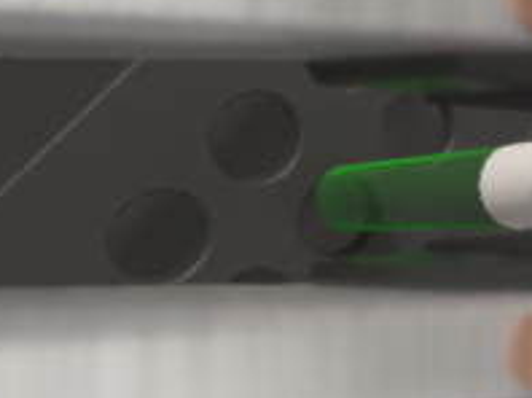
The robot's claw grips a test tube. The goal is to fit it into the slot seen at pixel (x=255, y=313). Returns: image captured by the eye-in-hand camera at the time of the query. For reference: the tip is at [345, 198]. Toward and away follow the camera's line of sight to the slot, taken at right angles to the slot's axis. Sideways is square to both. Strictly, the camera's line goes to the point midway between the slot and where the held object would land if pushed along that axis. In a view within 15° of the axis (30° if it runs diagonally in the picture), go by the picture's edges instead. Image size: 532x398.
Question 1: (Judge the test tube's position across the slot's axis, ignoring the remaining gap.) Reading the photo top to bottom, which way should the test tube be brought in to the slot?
Toward the bottom

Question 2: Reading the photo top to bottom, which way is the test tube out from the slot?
Toward the top

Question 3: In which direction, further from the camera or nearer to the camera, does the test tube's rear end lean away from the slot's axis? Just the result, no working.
nearer

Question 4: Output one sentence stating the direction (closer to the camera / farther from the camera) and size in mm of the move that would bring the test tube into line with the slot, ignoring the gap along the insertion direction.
Move it 1.5 mm closer to the camera.

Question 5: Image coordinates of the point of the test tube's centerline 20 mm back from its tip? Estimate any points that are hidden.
[410, 193]

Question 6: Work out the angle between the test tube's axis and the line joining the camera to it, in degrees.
24

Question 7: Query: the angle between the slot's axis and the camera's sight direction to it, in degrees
30

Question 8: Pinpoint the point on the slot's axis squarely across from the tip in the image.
[262, 318]

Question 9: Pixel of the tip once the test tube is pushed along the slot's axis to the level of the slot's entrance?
[338, 195]
